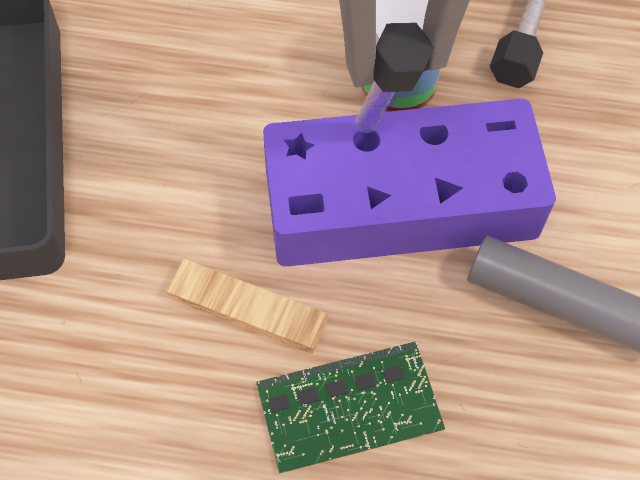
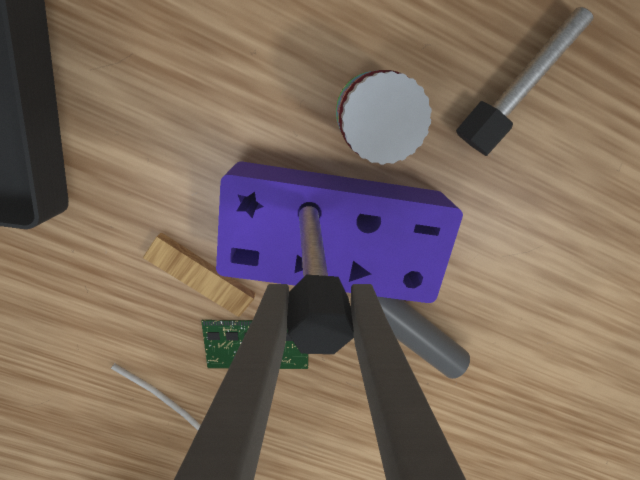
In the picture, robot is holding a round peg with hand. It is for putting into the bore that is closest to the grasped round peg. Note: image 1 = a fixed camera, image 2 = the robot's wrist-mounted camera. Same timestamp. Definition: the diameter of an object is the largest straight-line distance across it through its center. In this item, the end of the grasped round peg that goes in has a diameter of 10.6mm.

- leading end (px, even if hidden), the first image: [365, 123]
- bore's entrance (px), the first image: [366, 139]
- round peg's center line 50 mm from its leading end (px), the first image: [388, 80]
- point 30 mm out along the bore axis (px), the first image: [370, 104]
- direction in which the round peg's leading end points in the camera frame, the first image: [-0.15, 0.27, 0.95]
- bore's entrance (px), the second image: [309, 213]
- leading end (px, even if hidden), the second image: [308, 214]
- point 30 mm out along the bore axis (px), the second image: [307, 233]
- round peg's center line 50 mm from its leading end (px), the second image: [315, 276]
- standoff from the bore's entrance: 10.2 mm
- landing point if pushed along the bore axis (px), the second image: [309, 208]
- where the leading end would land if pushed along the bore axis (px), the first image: [364, 135]

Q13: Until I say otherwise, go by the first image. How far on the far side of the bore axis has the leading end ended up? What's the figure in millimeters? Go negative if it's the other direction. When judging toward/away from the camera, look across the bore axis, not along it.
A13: 2.7

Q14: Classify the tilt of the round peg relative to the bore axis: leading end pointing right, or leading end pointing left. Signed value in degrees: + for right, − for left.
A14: -9

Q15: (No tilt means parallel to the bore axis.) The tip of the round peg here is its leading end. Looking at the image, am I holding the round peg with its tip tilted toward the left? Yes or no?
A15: Yes

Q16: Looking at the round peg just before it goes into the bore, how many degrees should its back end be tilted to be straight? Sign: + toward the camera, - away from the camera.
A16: -10°

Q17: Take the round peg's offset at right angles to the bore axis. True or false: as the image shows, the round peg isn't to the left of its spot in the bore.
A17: False

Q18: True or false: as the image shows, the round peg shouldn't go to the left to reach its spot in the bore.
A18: True

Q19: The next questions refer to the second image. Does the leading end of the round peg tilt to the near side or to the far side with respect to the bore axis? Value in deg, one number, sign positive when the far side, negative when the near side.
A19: -12

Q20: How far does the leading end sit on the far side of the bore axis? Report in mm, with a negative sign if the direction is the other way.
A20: -2.9

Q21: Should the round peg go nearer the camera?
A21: No
